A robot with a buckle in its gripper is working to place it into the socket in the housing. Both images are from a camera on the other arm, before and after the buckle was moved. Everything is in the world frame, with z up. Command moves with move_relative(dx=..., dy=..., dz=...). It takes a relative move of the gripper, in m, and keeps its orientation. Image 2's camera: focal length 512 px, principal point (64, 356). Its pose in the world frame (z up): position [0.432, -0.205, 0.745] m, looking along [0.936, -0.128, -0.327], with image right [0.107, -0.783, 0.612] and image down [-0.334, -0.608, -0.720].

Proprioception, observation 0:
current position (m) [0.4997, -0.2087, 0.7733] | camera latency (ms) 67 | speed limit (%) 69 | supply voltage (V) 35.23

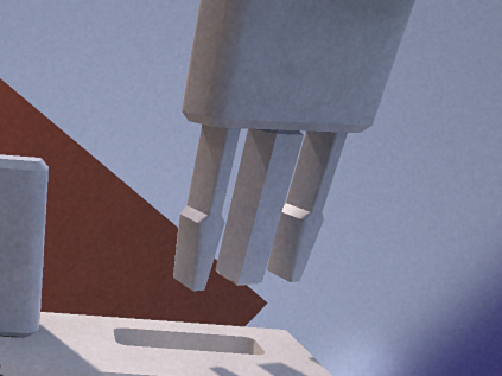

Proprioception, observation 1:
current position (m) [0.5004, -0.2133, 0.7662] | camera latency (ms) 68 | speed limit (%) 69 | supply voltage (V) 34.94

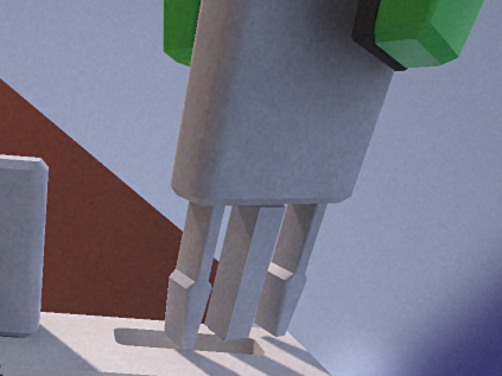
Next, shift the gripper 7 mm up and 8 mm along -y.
move_relative(dx=0.0000, dy=-0.0080, dz=0.0070)
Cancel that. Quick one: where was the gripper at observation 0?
[0.4997, -0.2087, 0.7733]
